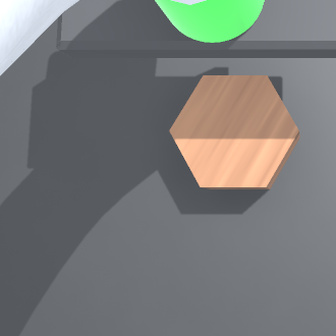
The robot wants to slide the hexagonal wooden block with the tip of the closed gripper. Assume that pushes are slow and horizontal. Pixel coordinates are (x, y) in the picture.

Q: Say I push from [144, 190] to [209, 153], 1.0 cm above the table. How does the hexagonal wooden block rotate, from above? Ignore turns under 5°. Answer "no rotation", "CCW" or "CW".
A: no rotation
